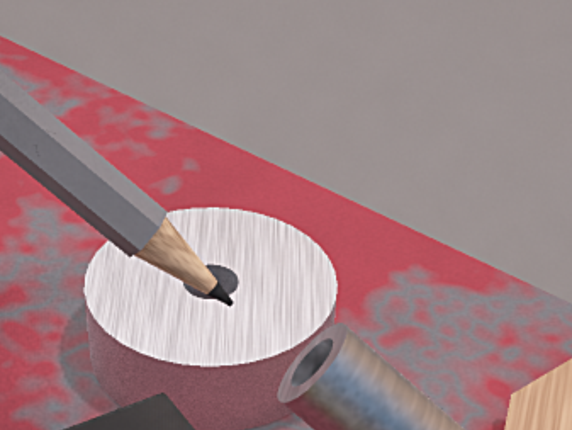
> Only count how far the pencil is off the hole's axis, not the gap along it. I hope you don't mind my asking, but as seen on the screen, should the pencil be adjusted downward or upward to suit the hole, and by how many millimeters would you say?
Upward, 1.0 mm
